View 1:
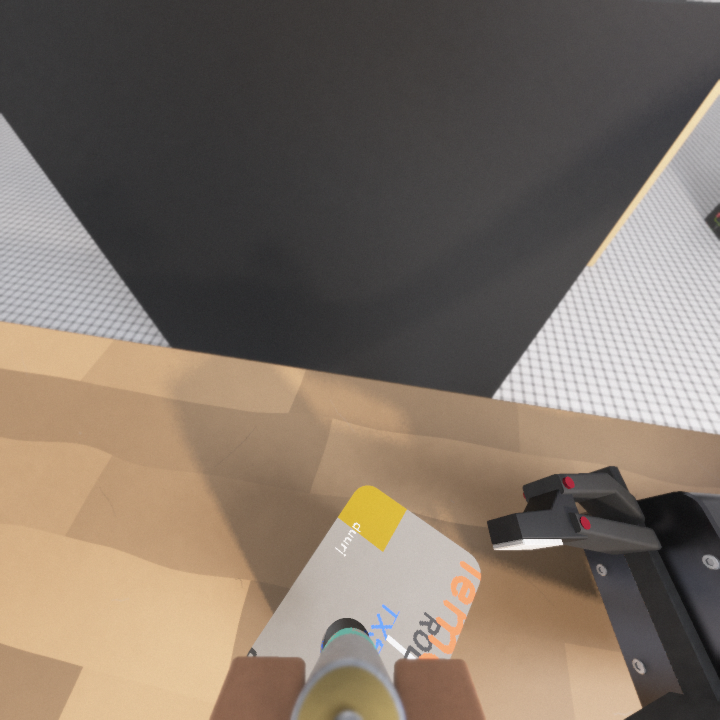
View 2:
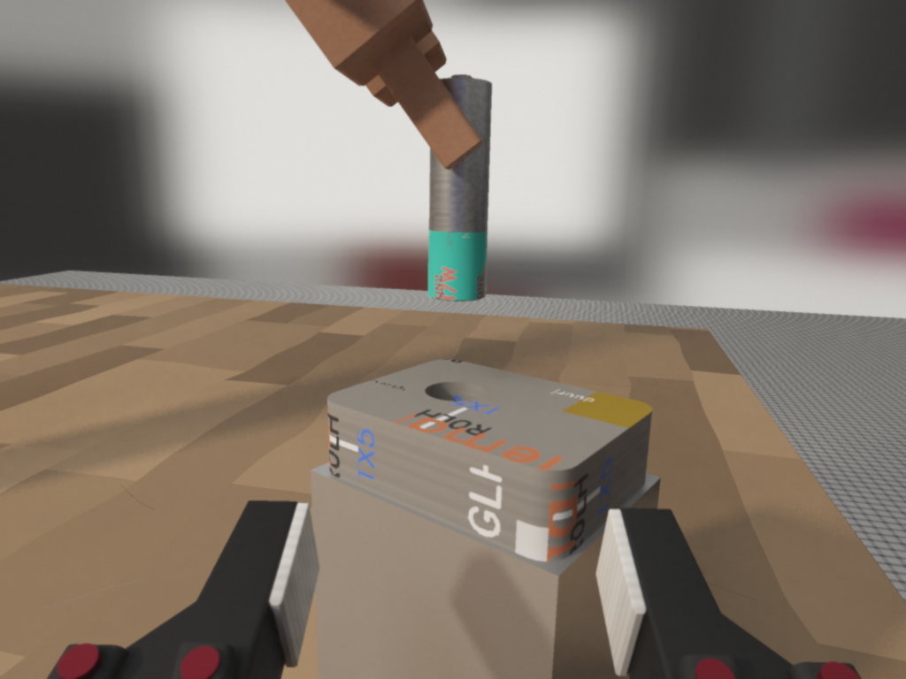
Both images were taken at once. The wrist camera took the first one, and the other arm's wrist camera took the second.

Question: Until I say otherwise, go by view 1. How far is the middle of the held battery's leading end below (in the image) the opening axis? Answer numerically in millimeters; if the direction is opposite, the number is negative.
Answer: 0.1
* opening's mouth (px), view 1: x=346, y=650
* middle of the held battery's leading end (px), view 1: x=349, y=665
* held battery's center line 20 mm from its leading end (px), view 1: x=349, y=683
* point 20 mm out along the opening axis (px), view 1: x=345, y=661
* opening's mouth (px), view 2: x=455, y=391
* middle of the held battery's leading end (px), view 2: x=456, y=296
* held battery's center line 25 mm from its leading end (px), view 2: x=459, y=193
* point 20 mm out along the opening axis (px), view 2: x=457, y=315
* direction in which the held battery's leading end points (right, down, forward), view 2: [-0.02, 0.97, 0.24]
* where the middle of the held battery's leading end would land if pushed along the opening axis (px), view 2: x=454, y=392
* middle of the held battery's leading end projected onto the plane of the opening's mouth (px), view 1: x=350, y=651
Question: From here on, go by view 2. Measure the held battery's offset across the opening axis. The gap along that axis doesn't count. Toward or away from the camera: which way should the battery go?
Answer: Away from the camera
